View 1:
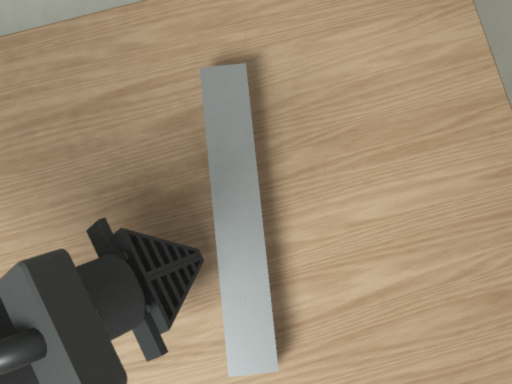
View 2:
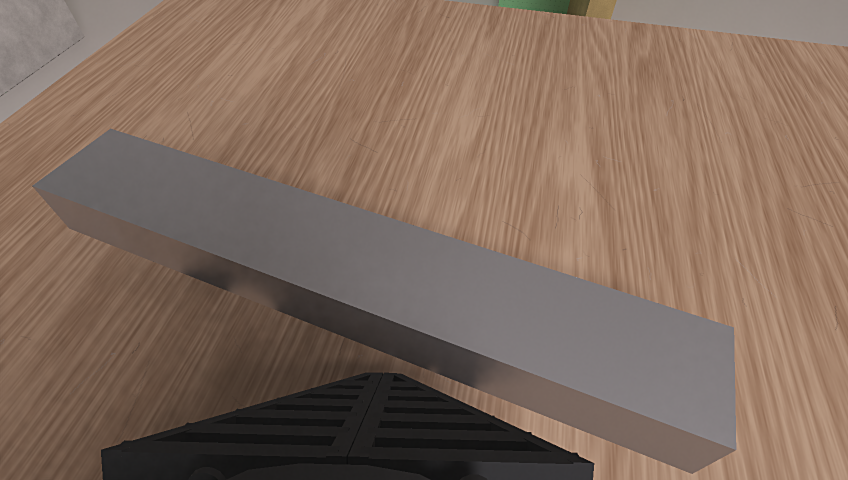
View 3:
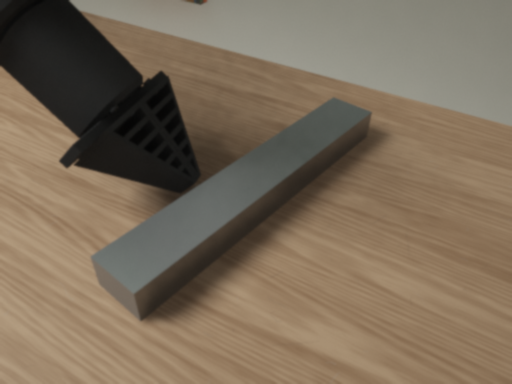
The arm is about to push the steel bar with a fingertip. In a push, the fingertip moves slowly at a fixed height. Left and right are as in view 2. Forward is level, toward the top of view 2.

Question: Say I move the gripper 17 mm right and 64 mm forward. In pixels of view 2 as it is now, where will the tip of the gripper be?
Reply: (442, 219)

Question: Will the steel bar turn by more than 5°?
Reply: Yes

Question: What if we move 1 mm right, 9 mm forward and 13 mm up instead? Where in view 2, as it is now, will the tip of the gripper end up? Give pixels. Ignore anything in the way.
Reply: (387, 348)

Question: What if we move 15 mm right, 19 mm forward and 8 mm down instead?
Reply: (438, 350)

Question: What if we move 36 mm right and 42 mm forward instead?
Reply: (501, 271)
